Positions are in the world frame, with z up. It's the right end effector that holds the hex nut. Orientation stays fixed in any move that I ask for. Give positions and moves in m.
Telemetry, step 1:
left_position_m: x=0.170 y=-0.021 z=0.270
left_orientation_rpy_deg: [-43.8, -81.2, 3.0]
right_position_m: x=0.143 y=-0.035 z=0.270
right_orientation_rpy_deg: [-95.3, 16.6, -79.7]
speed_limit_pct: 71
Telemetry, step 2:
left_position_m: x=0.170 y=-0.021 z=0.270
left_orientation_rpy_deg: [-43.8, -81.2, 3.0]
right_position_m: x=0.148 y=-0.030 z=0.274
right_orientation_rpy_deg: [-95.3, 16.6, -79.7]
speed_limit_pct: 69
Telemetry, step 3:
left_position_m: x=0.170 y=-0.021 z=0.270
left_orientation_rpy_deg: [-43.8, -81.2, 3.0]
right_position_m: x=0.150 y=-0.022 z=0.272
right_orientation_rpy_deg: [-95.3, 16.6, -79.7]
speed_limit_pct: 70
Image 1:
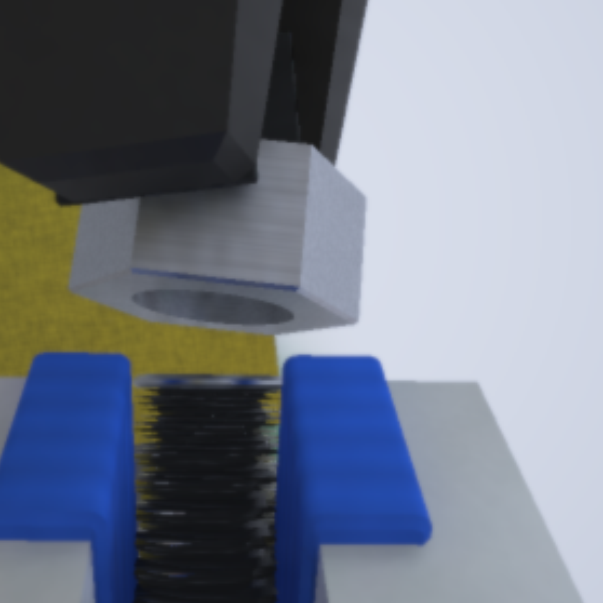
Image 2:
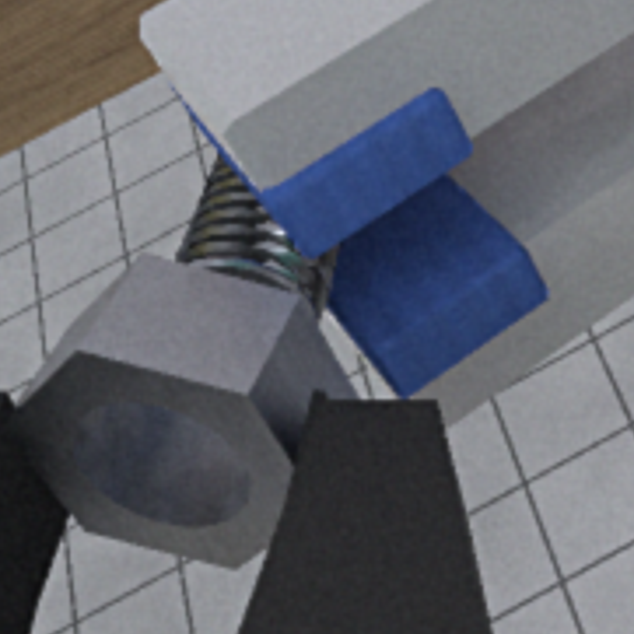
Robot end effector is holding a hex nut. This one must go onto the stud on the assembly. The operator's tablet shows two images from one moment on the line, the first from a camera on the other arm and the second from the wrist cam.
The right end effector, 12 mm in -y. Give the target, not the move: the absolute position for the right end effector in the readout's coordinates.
x=0.150 y=-0.034 z=0.272
